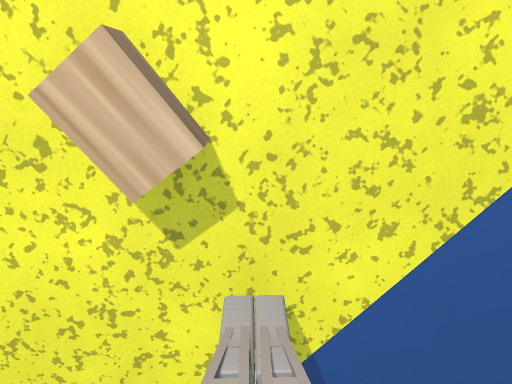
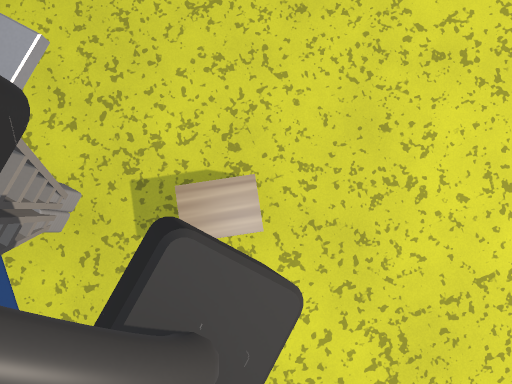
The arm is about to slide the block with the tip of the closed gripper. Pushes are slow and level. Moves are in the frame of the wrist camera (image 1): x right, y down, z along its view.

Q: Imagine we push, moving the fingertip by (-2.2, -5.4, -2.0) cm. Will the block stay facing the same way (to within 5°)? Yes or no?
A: No
